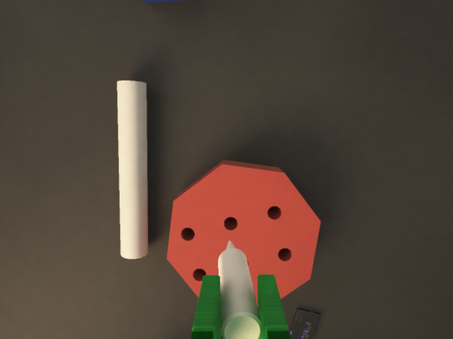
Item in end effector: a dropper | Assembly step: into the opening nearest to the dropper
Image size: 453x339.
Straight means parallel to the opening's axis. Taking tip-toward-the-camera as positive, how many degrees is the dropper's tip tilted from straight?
4 degrees
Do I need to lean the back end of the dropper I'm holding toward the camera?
Yes.
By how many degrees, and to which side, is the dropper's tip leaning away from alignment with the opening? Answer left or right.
5 degrees, left
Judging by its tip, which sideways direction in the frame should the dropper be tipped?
Right
